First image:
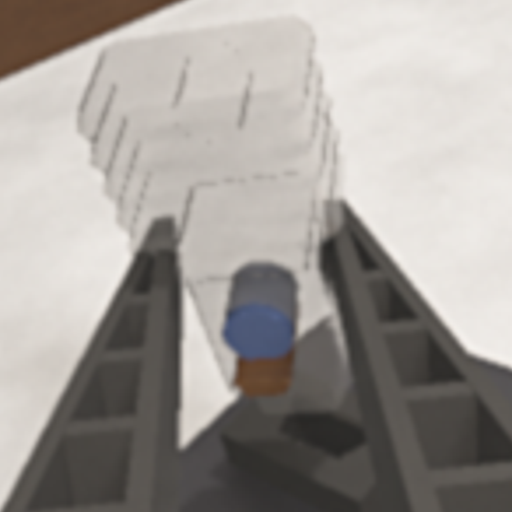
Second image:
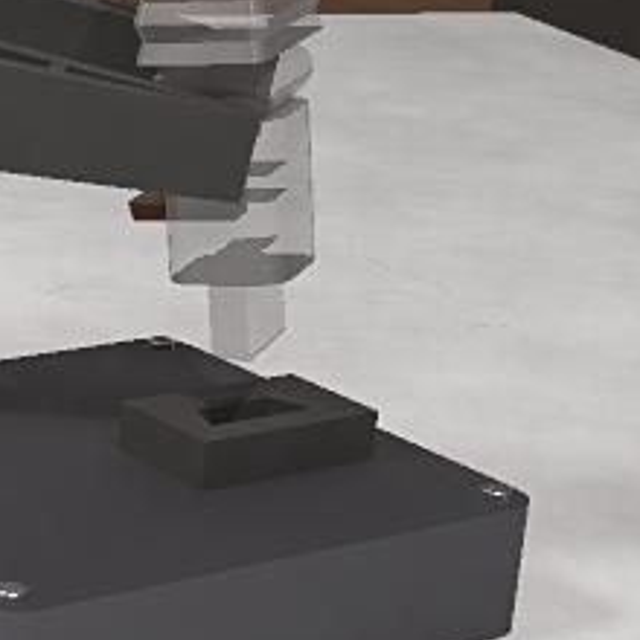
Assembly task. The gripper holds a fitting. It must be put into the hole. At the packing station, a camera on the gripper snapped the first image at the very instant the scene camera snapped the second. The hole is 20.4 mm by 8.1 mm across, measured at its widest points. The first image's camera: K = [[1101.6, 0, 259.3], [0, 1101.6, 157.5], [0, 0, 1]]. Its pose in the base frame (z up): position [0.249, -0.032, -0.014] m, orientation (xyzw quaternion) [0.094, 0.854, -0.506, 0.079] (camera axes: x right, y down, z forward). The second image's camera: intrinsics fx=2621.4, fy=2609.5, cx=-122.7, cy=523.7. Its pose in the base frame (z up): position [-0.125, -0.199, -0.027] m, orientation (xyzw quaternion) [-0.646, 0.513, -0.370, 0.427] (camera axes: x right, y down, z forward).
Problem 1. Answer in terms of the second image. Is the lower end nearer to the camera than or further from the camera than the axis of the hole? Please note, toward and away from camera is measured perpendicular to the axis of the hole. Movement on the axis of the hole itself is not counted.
further
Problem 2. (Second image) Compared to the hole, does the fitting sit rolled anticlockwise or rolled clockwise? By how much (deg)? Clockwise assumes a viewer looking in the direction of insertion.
anticlockwise, 34°
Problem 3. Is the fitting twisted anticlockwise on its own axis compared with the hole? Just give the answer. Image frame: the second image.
yes
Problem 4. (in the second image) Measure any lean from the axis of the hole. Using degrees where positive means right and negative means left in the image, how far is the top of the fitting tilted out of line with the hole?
-8°
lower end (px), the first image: (302,398)
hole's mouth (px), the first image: (320,427)
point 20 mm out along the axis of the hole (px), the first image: (296,342)
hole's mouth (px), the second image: (250,406)
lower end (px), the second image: (246,346)
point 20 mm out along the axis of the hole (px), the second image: (262,280)
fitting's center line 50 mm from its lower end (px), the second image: (230,16)
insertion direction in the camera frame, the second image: [-0.04, 0.93, 0.36]
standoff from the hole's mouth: 9.0 mm
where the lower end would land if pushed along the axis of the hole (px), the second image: (241,402)
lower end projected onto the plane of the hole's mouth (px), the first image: (312,435)
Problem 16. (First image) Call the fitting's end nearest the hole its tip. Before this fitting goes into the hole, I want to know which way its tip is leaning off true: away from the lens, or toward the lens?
Away from the lens
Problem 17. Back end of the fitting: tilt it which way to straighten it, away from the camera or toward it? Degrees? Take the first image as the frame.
Away from the camera, 8°
